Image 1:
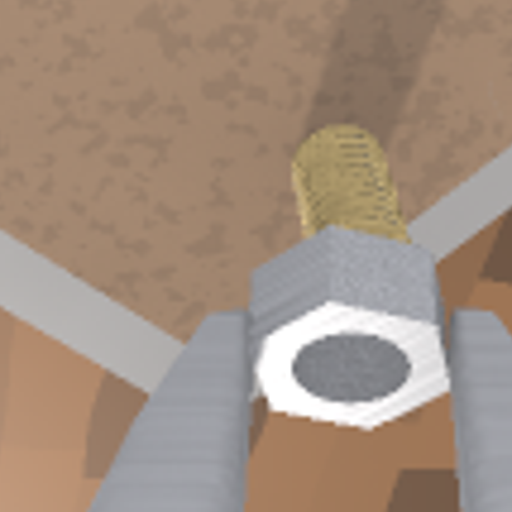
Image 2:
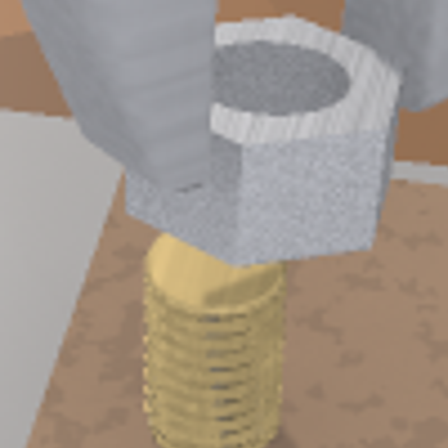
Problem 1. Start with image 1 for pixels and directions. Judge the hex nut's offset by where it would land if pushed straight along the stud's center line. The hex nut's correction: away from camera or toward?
Away from the camera.
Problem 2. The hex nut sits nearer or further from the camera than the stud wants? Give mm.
Nearer, 2.6 mm.
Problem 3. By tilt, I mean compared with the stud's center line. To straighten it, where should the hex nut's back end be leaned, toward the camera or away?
It should be leaned toward the camera.
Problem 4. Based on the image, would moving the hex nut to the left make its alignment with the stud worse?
Yes
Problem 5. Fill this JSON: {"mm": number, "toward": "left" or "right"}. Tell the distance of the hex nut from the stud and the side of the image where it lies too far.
{"mm": 2.1, "toward": "left"}
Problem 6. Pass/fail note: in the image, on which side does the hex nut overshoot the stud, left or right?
Left
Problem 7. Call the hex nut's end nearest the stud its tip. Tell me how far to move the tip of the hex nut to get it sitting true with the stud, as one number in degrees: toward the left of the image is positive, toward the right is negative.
10°
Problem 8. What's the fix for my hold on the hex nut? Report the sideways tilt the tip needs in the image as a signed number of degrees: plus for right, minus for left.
-10°
